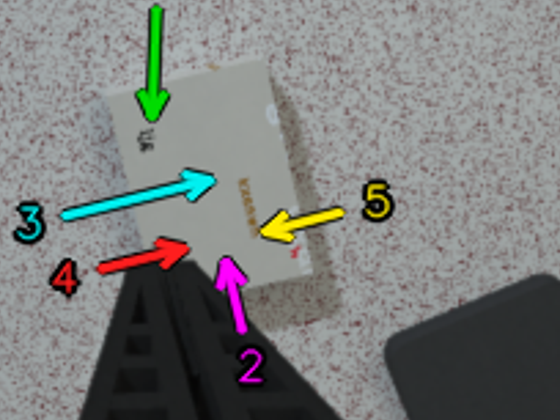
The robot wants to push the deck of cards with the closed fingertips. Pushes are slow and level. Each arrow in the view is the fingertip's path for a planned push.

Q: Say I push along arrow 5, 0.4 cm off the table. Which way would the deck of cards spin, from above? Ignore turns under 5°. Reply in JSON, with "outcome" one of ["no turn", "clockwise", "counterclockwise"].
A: {"outcome": "clockwise"}
